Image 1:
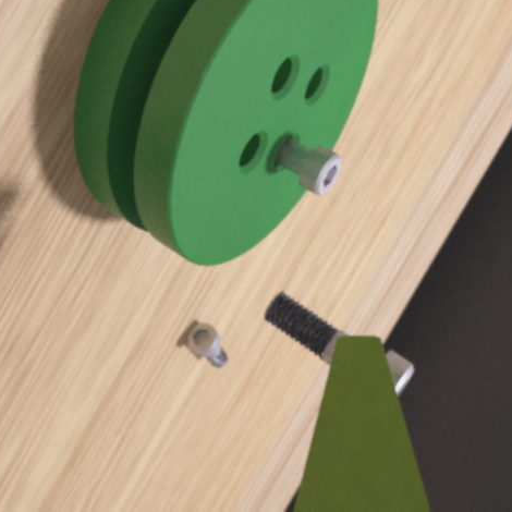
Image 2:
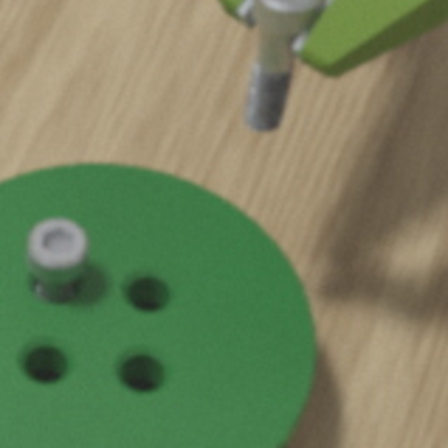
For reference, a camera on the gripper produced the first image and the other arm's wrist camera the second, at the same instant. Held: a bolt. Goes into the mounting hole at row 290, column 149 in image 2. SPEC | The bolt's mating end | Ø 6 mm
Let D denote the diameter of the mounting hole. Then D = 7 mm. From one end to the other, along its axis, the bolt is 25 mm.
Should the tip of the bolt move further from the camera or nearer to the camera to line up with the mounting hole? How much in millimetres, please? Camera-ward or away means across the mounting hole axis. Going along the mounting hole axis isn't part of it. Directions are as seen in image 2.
nearer, 19.6 mm

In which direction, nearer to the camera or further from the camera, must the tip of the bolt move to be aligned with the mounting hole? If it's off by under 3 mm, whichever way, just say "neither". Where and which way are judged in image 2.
nearer

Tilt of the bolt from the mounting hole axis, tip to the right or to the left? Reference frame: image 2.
right

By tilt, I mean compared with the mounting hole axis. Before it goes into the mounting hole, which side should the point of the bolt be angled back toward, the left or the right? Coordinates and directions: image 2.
It should be angled back toward the left.
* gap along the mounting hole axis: 21.0 mm
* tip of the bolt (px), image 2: [262, 119]
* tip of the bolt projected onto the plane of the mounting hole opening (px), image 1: [177, 243]
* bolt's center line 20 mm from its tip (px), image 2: [284, 12]
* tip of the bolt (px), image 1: [273, 304]

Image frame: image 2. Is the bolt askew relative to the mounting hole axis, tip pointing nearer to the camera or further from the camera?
nearer
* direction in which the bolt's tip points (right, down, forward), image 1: [-0.80, -0.51, 0.31]
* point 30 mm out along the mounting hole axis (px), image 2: [170, 164]
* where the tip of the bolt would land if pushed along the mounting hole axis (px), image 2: [240, 208]
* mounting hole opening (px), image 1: [253, 152]
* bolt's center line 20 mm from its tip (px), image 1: [374, 374]
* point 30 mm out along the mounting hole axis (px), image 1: [391, 228]

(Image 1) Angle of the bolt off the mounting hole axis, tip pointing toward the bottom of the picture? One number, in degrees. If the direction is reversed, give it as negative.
-2

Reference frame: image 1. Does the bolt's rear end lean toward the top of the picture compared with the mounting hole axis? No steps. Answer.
no
